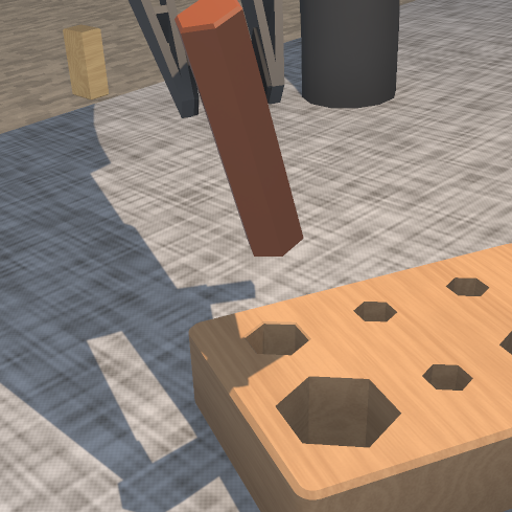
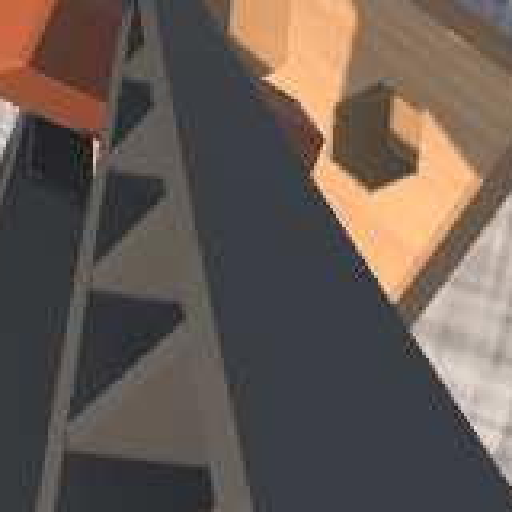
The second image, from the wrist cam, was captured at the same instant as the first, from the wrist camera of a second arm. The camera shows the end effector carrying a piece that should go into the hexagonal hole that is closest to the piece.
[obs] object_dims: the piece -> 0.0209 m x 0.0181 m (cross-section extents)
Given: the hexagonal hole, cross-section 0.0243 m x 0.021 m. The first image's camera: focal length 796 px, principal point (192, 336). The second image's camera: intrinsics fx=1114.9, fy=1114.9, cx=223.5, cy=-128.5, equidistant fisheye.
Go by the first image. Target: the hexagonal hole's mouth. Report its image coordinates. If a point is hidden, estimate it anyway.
(276, 337)
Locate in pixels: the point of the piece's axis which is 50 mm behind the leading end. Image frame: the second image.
(134, 79)
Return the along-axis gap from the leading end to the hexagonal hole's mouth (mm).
41 mm
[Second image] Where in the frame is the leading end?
(276, 151)
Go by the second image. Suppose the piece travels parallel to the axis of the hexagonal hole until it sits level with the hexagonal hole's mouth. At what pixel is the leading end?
(371, 134)
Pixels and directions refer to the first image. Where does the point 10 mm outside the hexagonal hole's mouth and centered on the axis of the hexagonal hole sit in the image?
(276, 315)
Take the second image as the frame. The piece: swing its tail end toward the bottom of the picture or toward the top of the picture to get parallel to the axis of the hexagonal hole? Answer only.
down
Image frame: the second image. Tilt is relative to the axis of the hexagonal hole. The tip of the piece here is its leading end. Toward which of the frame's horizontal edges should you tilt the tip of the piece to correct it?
Toward the top edge
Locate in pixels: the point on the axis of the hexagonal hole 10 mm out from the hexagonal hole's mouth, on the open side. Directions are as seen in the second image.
(353, 141)
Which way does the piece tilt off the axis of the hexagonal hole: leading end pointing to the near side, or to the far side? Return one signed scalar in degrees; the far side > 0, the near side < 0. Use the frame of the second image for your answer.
8
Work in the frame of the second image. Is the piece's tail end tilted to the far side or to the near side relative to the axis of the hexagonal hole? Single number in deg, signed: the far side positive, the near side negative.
-8
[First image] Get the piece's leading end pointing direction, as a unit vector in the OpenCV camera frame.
[0.30, 0.67, 0.68]
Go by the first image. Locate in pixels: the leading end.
(275, 240)
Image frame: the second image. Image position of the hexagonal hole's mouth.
(374, 137)
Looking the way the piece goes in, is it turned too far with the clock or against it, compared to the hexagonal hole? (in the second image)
With it
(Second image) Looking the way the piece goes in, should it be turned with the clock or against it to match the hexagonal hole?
Against it
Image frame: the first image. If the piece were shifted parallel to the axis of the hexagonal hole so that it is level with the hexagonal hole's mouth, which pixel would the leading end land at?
(277, 339)
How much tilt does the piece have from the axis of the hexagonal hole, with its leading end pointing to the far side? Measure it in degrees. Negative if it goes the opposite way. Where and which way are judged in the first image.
13
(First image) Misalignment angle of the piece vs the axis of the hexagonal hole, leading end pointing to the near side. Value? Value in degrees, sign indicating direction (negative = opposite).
-13
